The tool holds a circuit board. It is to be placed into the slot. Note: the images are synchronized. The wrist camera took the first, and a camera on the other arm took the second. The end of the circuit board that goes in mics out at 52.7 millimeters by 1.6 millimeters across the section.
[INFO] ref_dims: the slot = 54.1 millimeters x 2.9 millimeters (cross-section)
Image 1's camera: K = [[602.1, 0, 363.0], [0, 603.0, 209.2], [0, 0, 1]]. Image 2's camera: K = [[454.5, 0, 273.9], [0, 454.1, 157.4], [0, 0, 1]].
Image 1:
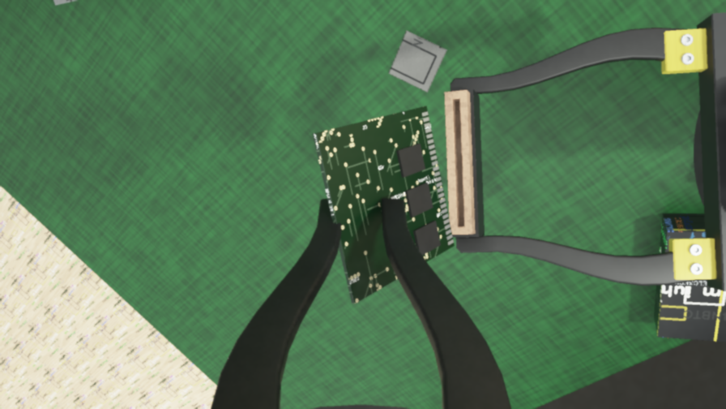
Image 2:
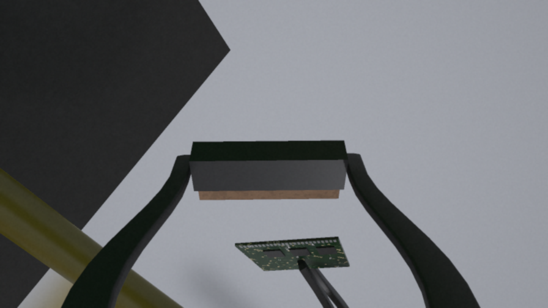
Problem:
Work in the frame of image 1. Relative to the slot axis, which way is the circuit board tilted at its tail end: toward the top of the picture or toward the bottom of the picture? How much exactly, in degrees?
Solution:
15° down
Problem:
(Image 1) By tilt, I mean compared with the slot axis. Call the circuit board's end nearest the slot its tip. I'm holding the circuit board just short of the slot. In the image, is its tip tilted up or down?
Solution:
Up
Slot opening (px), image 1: (458, 162)
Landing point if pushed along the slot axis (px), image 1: (458, 181)
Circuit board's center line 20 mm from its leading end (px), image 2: (293, 251)
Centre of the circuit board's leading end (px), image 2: (285, 241)
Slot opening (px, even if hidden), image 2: (269, 191)
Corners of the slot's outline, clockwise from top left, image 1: (452, 99), (459, 98), (464, 226), (457, 226)
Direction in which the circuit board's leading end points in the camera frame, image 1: [0.64, -0.26, 0.73]
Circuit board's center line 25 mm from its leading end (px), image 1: (399, 193)
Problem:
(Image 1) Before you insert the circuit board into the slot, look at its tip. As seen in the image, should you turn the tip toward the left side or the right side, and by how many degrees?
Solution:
The left side, 21 degrees
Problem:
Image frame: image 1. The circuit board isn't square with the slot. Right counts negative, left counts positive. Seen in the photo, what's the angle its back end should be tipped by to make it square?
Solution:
-21°
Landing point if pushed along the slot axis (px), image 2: (286, 190)
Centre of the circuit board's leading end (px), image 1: (439, 177)
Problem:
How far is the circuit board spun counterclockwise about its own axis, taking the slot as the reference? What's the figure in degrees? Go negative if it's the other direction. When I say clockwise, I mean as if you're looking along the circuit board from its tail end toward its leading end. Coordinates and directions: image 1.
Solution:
4
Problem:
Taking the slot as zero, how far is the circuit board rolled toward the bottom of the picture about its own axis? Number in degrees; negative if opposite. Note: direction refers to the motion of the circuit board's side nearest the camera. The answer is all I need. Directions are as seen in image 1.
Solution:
-4
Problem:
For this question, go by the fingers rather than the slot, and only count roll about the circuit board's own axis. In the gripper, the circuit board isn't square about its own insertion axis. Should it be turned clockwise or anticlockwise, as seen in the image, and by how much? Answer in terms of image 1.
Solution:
clockwise, 17°
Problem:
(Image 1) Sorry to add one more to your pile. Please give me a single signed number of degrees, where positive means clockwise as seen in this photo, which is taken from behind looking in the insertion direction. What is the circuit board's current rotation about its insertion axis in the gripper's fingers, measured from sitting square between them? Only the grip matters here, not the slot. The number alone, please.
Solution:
-17
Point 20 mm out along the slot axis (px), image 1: (448, 159)
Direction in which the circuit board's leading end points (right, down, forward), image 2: [-0.24, -0.44, -0.87]
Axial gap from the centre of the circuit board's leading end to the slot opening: 35.6 mm
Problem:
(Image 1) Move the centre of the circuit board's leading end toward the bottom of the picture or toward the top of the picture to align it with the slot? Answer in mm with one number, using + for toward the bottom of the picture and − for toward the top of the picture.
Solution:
-7.8
